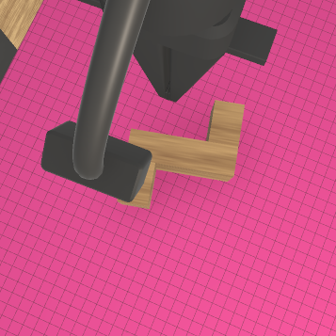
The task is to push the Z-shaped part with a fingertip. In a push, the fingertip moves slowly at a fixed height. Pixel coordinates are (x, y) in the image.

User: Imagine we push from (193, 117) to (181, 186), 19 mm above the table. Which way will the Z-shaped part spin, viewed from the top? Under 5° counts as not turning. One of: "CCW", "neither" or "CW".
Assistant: CW
